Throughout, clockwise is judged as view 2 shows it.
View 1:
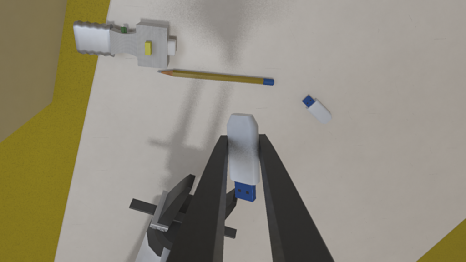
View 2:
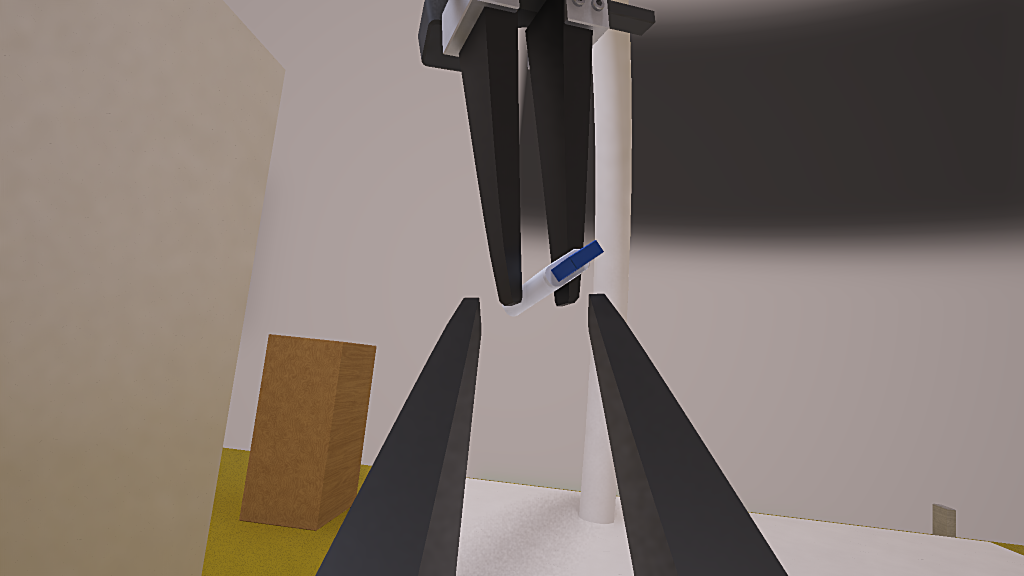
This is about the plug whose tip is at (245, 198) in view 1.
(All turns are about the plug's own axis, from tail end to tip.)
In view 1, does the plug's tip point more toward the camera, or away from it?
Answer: away
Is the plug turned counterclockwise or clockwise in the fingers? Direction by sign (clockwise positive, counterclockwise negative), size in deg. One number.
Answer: -30
